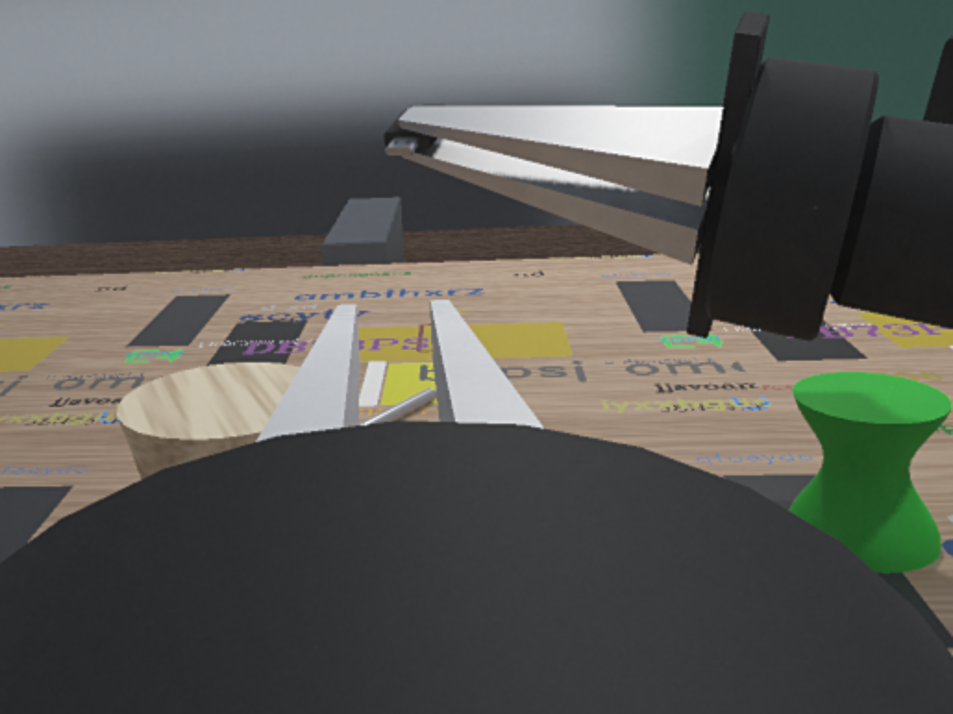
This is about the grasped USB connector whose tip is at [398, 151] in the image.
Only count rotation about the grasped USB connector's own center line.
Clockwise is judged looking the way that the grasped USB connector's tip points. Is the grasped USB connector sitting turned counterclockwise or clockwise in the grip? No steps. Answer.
Clockwise
